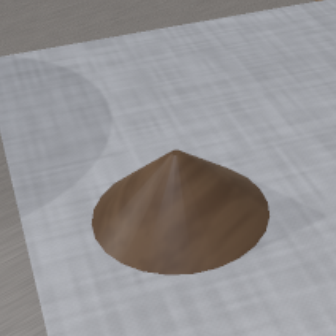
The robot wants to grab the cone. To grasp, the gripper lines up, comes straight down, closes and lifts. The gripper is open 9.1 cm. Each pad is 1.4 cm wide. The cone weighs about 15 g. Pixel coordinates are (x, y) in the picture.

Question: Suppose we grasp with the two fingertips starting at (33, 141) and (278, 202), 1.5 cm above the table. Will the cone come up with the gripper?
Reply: No.
